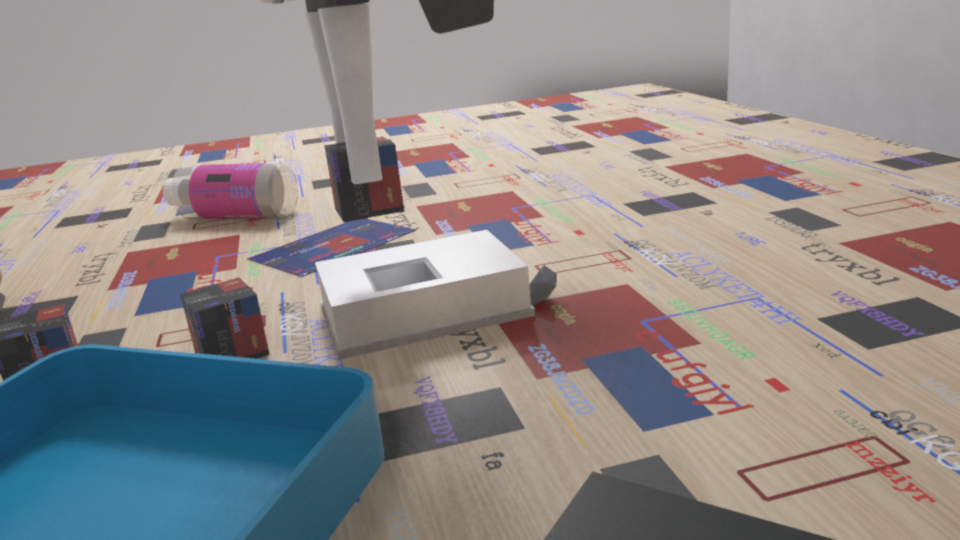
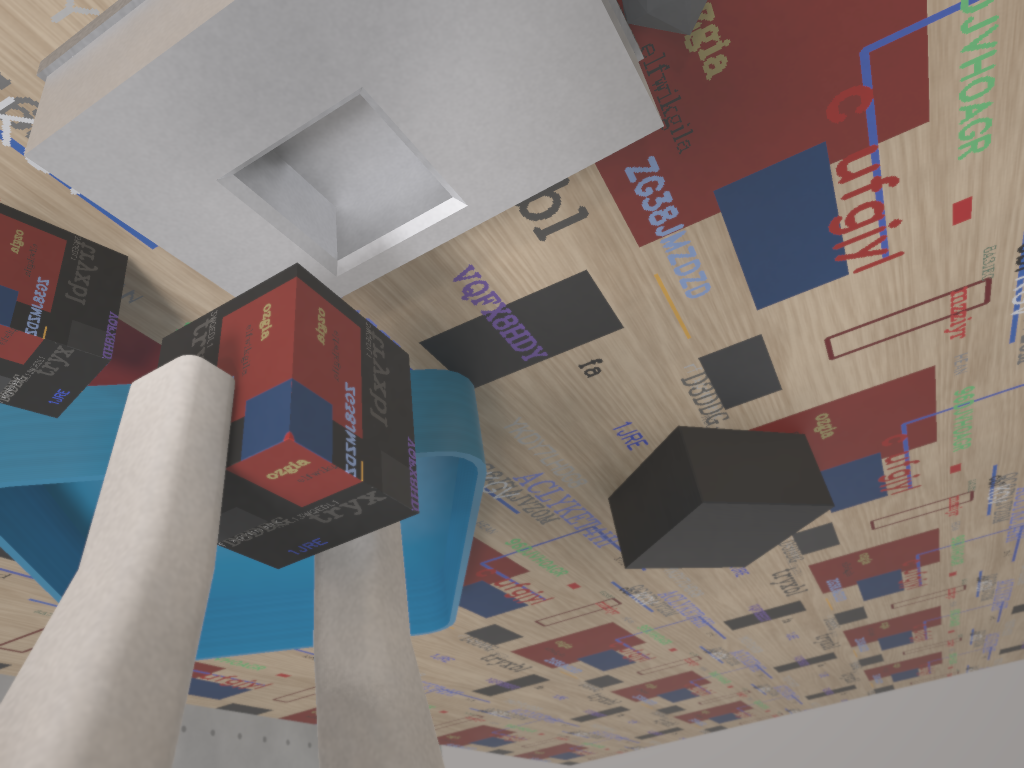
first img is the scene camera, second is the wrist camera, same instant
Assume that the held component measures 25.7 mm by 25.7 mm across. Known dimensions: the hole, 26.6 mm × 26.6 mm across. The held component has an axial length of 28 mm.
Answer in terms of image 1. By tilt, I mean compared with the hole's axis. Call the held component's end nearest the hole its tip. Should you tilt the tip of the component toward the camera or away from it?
away
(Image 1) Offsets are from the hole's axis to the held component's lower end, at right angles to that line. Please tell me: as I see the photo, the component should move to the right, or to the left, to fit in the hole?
To the right
